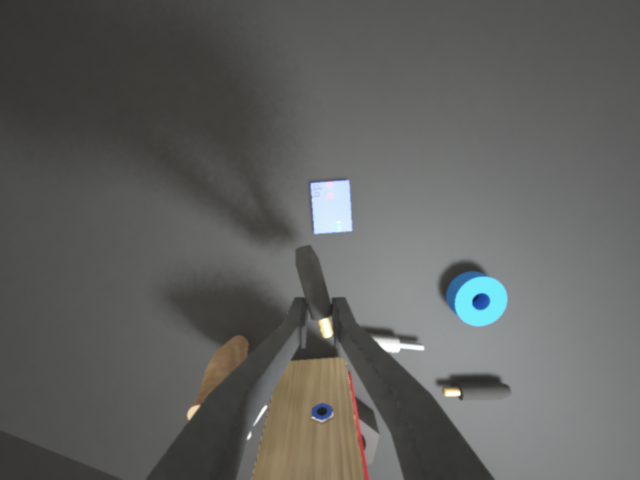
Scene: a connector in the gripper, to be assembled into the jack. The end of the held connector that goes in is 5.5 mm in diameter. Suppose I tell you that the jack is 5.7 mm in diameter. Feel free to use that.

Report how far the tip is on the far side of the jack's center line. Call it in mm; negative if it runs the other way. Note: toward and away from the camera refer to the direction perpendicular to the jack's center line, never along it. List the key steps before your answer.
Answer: Tip at (327, 335), jack at (322, 411)
Gap along the axis ≈ 42.5 mm
Pushed straight in, it lands at (334, 412)
Its miss has a component of 2.2 px toward the camera
Scale that way ≈ 1.54 px/mm
Offset = 2.2 / 1.54 = 1.4 mm
Answer: -1.4

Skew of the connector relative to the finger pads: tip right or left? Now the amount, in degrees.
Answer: 15° right

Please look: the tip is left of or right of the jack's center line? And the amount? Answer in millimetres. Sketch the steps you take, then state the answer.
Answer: Tip at (327, 335), jack at (322, 411)
Gap along the axis ≈ 42.5 mm
Pushed straight in, it lands at (334, 412)
Its miss has a component of 11.8 px right
Scale that way ≈ 1.95 px/mm
Offset = 11.8 / 1.95 = 6.1 mm
Answer: 6.1 mm right

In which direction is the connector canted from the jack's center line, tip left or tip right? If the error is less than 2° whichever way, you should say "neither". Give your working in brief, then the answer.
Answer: Tip at (327, 335)
30 mm back along its center line: (311, 277)
If it were straight, that would be at (323, 275)
The difference has a component of 11.6 px left
At about 2.14 px/mm, that's 11.6 / 2.14 = 5.4 mm
Its tail end leans asin(5.4 / 30) = 10° that way, so its tip points right
Answer: Right

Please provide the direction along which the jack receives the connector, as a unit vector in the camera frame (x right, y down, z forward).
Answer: [0.08, 0.98, 0.16]

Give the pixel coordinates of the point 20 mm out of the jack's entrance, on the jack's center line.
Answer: (319, 376)

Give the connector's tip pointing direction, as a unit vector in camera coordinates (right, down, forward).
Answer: [0.26, 0.95, 0.15]
